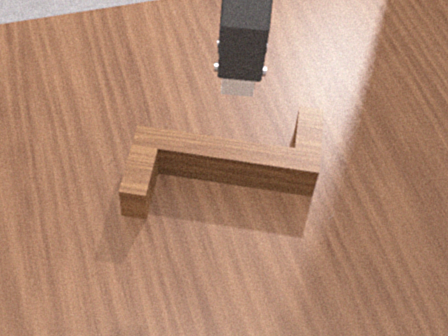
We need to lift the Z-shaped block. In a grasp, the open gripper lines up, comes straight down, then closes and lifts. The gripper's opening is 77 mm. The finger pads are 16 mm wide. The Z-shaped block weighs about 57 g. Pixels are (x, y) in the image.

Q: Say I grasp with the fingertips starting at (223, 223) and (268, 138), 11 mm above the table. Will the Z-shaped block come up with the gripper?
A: Yes.
